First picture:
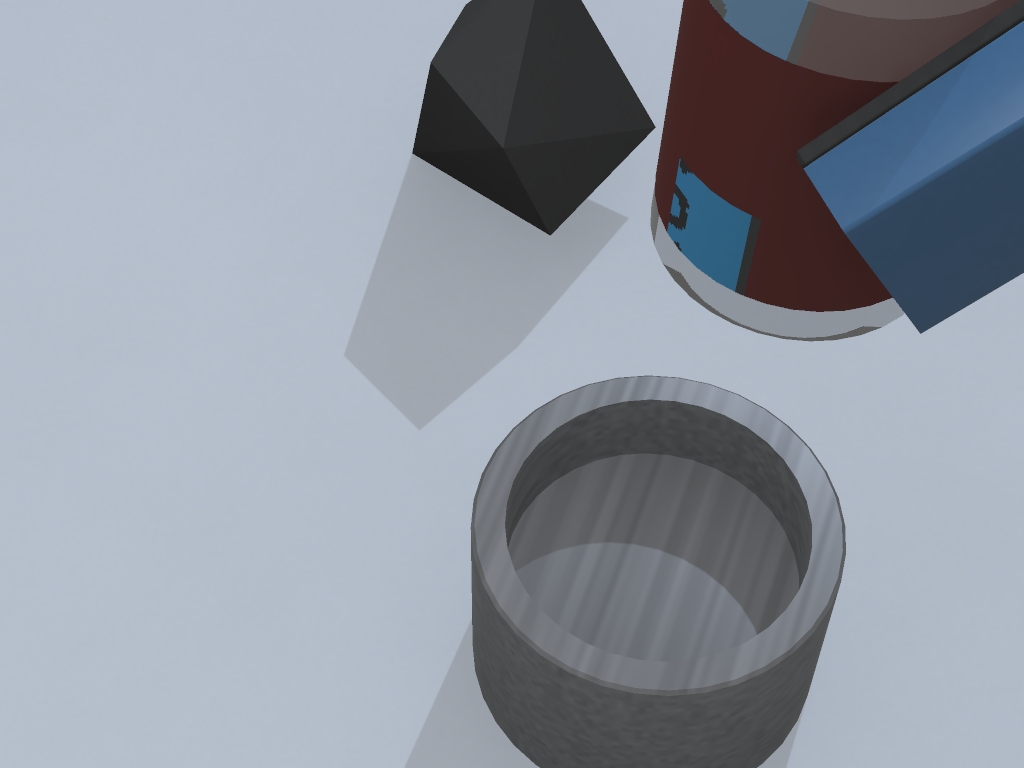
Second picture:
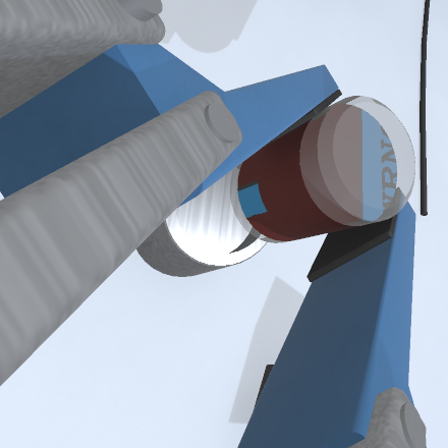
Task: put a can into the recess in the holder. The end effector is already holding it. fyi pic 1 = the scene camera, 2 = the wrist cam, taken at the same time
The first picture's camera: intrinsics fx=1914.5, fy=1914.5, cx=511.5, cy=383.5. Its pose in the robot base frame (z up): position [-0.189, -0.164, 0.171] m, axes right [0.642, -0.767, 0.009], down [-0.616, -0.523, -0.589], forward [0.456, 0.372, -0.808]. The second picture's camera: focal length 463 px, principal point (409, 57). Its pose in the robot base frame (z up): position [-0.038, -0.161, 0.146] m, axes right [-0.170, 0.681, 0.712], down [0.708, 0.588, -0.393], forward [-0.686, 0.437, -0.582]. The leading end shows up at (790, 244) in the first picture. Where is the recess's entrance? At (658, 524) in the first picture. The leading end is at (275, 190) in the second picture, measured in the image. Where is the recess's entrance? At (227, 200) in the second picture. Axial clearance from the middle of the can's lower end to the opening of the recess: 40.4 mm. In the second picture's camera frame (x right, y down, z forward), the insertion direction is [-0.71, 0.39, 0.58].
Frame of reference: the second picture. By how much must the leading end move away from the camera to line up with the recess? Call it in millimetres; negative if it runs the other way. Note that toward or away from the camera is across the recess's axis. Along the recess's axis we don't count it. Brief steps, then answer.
The second picture: leading end at (275, 190), recess at (227, 200)
The first picture: leading end at (790, 244), recess at (658, 524)
Let g be the gap along the axis, d the offset away from the second picture's camera, and s the offset downward in the second picture
s ≈ 2.7 mm
In the second picture it looks 10.9 mm out along the axis: 0.48 g + 0.88 d - 0.02 s = 10.9
In the first picture it looks 26.1 mm out along the axis: 0.53 g - 0.25 d + 0.81 s = 26.1
Solving: g = 40.6 mm, d = -9.7 mm
Final answer: 9.7

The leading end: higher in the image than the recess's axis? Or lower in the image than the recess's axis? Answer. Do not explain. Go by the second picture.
Lower

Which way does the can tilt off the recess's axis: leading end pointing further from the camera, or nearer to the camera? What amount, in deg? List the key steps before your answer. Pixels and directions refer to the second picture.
If it were straight, the can would be seen about 33° from end-on
It's seen about 31° from end-on
Its rear end leans 33 - 31 = 2° nearer to the camera, so its leading end points further from the camera
Final answer: 2 degrees further

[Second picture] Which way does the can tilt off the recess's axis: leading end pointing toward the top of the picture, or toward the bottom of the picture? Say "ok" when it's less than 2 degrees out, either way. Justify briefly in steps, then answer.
Leading end at (275, 190)
30 mm back along its center line: (348, 163)
If it were straight, that would be at (351, 158)
The difference has a component of 3.3 px toward the bottom of the picture
At about 4.78 px/mm, that's 3.3 / 4.78 = 0.7 mm
Its rear end leans asin(0.7 / 30) = 1° that way, so its leading end points toward the top of the picture
Final answer: ok
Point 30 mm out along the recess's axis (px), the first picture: (681, 350)
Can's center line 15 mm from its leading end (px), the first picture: (820, 122)
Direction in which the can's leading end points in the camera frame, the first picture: [-0.05, 0.61, 0.79]
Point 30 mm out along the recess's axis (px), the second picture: (279, 177)
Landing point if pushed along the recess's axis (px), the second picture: (202, 220)
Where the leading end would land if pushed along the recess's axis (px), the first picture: (741, 492)

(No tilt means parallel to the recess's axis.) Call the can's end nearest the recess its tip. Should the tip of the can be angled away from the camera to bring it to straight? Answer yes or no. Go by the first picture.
yes

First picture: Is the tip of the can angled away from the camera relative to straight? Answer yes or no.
no
